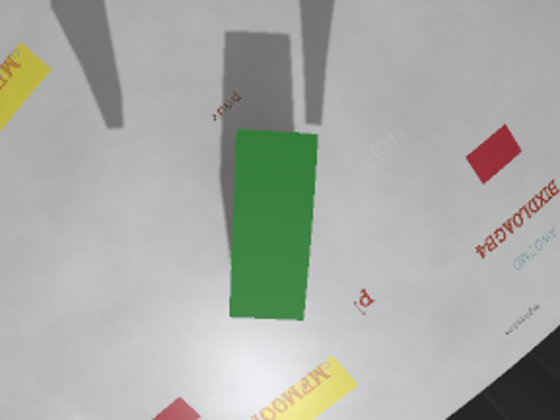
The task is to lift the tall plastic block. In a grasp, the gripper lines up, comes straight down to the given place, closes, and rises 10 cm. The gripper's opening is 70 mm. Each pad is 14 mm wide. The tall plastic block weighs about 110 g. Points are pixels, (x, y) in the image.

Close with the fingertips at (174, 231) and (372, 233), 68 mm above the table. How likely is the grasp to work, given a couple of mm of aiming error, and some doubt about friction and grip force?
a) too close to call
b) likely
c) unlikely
a
